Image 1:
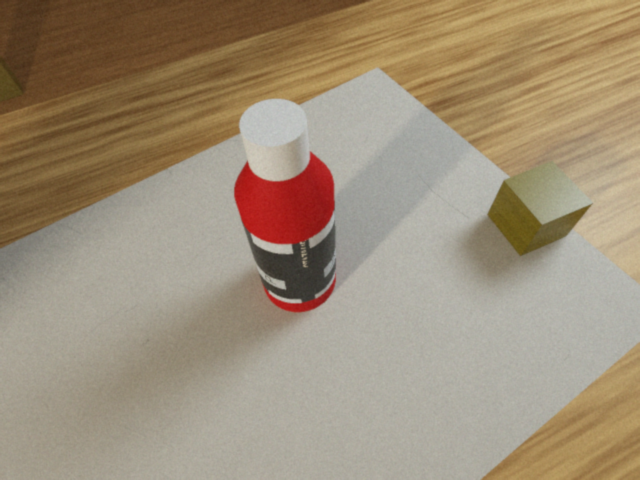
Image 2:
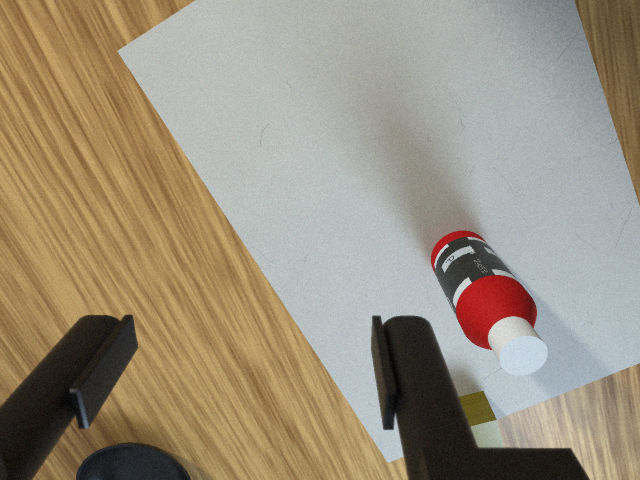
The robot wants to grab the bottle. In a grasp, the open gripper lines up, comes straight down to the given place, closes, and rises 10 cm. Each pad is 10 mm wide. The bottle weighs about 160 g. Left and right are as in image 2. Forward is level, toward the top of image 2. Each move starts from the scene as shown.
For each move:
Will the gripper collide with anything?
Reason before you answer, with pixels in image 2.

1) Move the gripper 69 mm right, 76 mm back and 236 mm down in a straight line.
Path of the gripper's tip: (253, 331) to (388, 247)
Height above the table: 272 mm to 35 mm
After 240 mm, a finger hits the bottle at (481, 292).
Answer: Yes

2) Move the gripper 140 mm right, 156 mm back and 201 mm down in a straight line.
Path of the gripper's tip: (253, 331) to (481, 361)
Height above the table: 272 mm to 71 mm
After 188 mm, a finger hits the bottle at (524, 357).
Answer: Yes

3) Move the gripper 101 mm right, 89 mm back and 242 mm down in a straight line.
Path of the gripper's tip: (253, 331) to (427, 260)
Height above the table: 272 mm to 30 mm
After 226 mm, a finger hits the bottle at (487, 288).
Answer: Yes
